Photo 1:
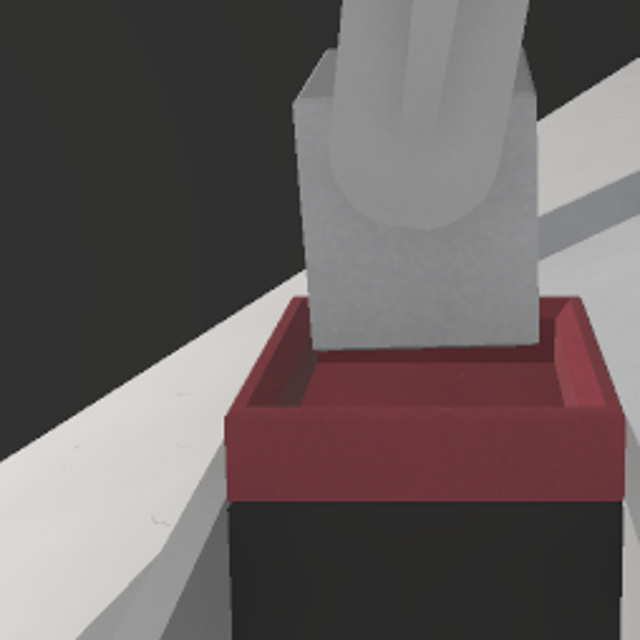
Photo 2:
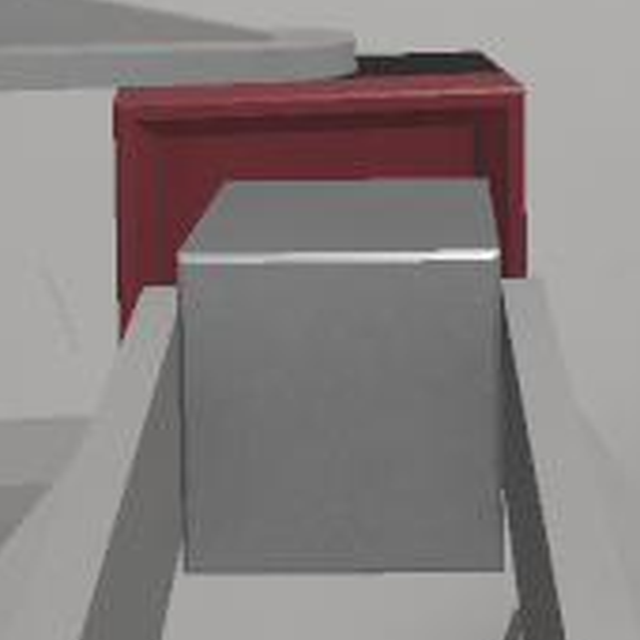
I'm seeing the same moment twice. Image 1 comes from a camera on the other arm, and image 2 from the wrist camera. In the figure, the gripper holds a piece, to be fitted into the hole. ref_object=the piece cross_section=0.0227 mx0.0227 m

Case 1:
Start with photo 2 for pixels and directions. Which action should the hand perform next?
Tilt the piece's rear end 8° to the right and 4° further from the camera, pivoting on its leading end. Shift the piece 2.5 mm to the left. Then push it straight in.
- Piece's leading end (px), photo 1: (429, 300)
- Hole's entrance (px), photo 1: (431, 344)
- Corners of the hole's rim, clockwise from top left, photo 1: (316, 303), (555, 303), (582, 398), (270, 398)
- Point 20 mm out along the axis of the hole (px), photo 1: (430, 164)
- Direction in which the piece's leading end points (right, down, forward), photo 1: [0.03, 0.95, 0.30]
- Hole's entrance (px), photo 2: (326, 298)
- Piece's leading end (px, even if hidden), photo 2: (358, 308)
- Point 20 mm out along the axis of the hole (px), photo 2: (347, 377)
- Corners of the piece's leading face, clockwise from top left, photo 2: (232, 186), (481, 183), (484, 430), (236, 433)
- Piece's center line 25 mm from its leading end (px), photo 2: (341, 408)
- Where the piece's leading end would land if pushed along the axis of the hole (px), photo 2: (354, 294)
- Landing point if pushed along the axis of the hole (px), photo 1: (429, 337)
